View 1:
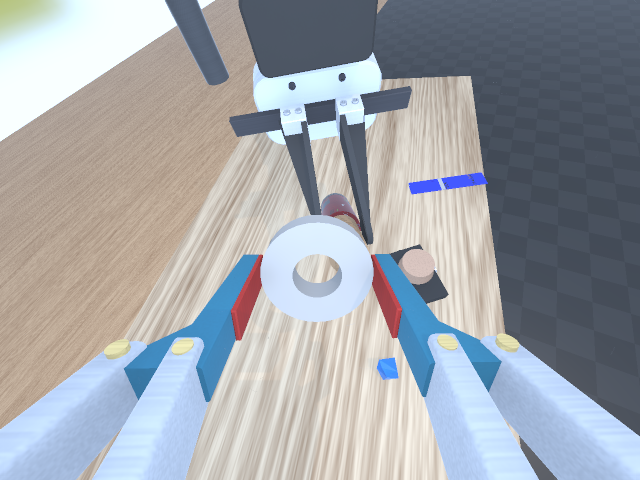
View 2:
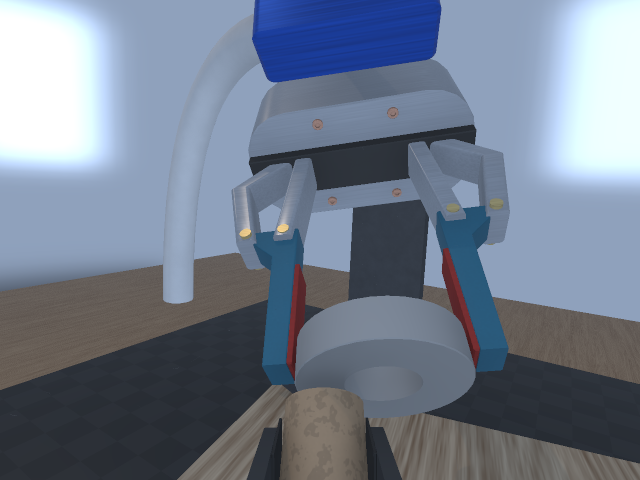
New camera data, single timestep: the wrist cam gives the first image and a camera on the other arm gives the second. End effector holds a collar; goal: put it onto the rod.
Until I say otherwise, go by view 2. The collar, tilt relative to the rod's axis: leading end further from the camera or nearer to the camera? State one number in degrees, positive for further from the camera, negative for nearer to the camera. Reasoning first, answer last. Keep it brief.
Leading end at (383, 384)
10 mm back along its center line: (379, 352)
If it were straight, that would be at (379, 352)
The difference has a component of 0.2 px nearer to the camera
At about 1.71 px/mm, that's 0.2 / 1.71 = 0.1 mm
Its back end leans asin(0.1 / 10) = 1° that way, so its leading end points further from the camera
=> 1
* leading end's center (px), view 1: (317, 263)
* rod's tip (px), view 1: (349, 256)
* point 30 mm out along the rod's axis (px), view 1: (359, 290)
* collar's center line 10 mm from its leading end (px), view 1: (317, 274)
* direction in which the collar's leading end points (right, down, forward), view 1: [-0.03, -0.37, 0.93]
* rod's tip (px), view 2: (324, 404)
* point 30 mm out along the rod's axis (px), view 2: (325, 312)
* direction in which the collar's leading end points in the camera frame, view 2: [-0.01, 0.71, -0.71]
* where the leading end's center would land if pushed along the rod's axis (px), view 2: (385, 403)
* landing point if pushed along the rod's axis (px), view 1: (317, 259)

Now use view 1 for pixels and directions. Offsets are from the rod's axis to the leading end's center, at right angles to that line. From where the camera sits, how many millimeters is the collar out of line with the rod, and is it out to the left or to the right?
16.4 mm, to the left

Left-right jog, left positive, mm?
-16.4 mm
